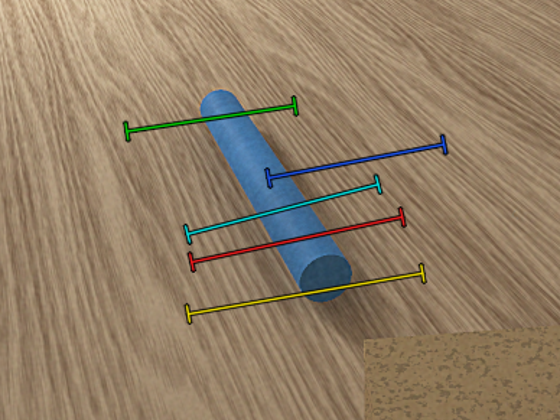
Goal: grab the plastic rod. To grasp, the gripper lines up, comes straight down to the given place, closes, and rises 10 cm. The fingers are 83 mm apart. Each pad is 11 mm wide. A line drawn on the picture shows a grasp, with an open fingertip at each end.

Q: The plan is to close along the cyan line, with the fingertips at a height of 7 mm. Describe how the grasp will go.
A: It's held firmly, and lifts cleanly.
